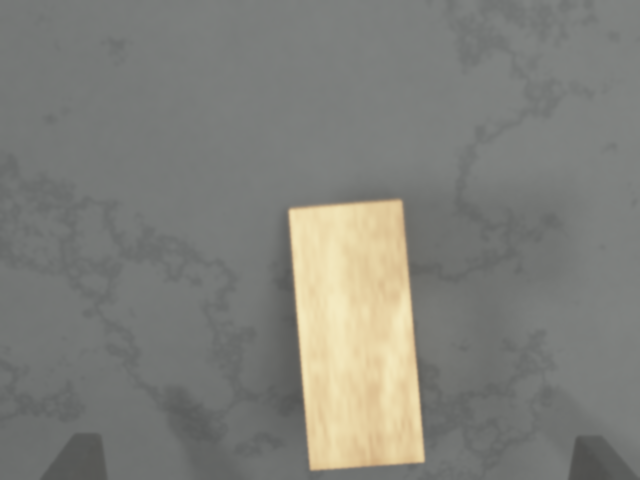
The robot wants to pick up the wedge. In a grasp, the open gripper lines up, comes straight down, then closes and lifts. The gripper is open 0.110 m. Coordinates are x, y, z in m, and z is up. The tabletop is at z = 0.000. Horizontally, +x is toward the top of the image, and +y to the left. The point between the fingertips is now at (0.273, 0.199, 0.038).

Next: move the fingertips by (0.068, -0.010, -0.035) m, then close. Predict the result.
The fingers miss it, and close on air.

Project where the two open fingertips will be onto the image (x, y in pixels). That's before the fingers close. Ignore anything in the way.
(169, 153) and (577, 156)

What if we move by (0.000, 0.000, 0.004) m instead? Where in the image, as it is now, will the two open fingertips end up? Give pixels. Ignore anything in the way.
(97, 472) and (580, 474)

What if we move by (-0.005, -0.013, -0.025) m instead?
(189, 409) and (566, 411)

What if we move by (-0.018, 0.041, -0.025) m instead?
(13, 447) and (381, 449)
